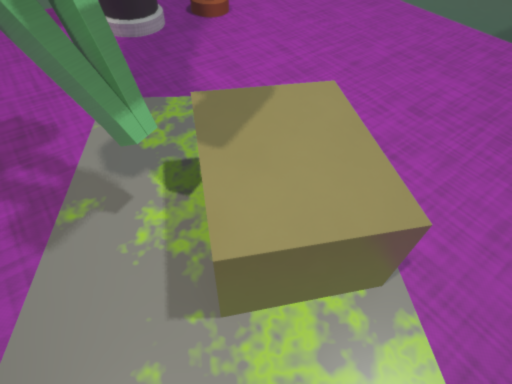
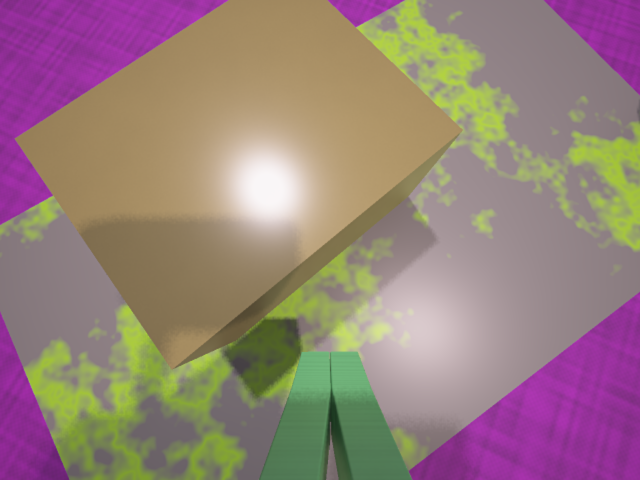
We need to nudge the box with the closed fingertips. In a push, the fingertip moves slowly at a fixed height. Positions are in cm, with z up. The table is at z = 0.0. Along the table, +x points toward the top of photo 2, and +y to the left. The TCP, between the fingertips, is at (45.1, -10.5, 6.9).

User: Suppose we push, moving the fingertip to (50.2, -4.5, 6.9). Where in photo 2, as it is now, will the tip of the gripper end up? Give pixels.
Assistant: (172, 231)

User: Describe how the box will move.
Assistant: It slides, and turns clockwise by about 30° (seen from above).

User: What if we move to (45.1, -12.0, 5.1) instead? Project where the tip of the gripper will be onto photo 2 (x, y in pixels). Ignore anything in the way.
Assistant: (365, 364)

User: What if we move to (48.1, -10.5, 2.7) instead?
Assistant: (327, 291)
